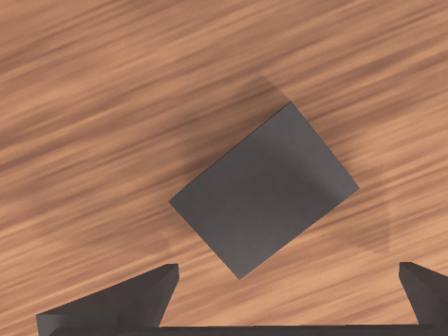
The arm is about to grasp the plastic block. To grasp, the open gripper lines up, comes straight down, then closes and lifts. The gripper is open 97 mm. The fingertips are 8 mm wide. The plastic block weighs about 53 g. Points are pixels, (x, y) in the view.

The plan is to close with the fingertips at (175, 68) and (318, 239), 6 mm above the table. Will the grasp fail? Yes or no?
No
